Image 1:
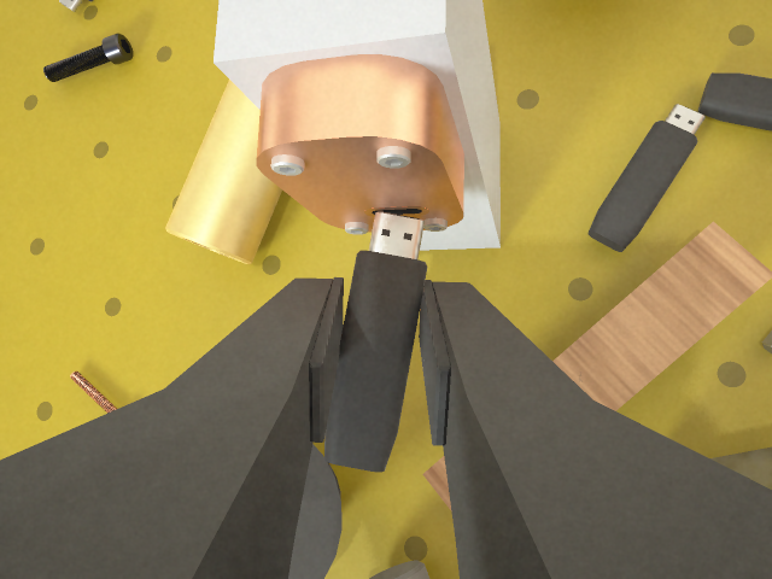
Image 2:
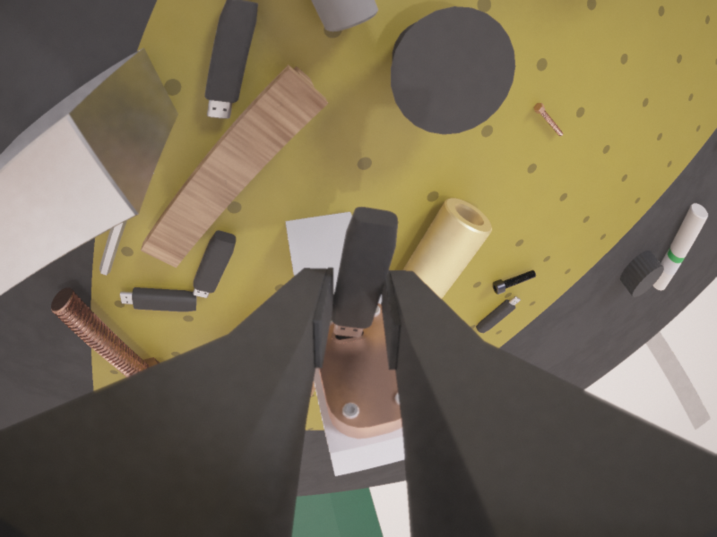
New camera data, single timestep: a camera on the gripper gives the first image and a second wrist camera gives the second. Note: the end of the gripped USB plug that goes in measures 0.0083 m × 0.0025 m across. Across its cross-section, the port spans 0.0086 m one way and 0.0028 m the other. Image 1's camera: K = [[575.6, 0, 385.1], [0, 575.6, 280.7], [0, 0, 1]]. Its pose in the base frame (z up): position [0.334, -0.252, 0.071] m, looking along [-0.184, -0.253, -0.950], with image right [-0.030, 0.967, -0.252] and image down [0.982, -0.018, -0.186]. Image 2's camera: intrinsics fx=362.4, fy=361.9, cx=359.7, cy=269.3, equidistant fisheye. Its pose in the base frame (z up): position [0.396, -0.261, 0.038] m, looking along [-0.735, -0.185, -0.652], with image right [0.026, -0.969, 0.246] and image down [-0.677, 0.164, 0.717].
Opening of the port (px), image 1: (396, 211)
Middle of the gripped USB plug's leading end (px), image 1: (400, 216)
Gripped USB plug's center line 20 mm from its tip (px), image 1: (378, 335)
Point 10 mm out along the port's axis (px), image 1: (395, 270)
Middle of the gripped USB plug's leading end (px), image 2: (347, 333)
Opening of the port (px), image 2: (349, 334)
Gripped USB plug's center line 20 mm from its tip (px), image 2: (359, 284)
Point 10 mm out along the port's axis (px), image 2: (349, 314)
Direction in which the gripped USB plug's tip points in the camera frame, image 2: [-0.18, 0.75, 0.64]
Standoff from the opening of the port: 0.8 mm
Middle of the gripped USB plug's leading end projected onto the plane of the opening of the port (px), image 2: (347, 334)
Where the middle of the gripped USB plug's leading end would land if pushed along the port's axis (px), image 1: (400, 211)
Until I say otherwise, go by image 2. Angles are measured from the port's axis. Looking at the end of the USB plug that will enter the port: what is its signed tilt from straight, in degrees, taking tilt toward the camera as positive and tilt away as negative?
6°
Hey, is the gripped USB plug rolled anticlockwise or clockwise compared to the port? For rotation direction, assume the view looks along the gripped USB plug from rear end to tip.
Clockwise
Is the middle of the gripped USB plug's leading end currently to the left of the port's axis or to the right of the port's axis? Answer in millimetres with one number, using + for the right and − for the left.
-0.6
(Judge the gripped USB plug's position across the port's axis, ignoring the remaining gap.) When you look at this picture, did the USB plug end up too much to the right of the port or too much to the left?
left
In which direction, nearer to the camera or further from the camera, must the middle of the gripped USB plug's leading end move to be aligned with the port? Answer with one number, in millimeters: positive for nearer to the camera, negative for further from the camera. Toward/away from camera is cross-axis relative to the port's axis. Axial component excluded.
-0.1
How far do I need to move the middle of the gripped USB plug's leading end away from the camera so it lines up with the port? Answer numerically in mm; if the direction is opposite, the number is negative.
0.1
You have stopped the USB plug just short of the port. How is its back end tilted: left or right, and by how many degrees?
Right, 9°
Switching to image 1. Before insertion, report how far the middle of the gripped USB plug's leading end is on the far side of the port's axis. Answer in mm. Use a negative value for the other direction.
-0.1
